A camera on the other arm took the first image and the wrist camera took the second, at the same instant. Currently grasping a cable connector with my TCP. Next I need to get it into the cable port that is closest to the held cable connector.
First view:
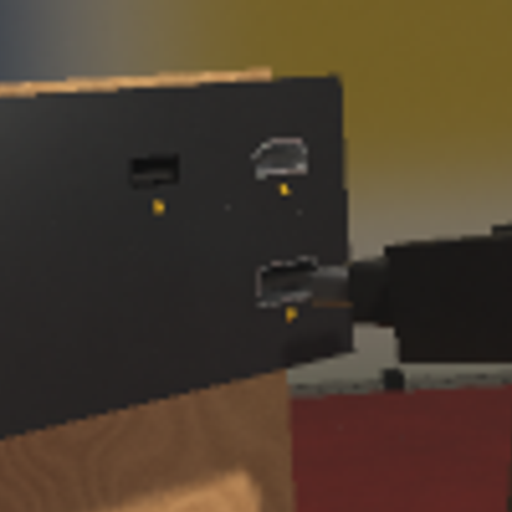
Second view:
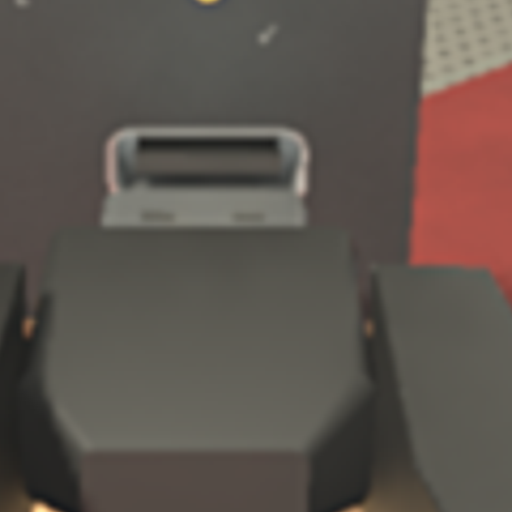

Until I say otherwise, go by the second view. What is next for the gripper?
It's lined up and straight, so slide it straight in.
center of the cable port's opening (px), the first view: (287, 281)
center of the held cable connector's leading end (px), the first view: (337, 283)
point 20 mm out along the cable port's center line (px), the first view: (372, 285)
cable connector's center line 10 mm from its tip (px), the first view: (380, 285)
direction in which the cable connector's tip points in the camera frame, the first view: [-0.73, -0.02, 0.68]
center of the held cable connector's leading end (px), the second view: (204, 222)
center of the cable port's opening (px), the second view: (207, 167)
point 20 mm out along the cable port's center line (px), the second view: (203, 267)
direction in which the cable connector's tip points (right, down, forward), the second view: [0.01, -0.47, 0.88]
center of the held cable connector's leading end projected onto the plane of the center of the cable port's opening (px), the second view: (206, 165)
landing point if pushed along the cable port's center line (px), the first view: (287, 280)
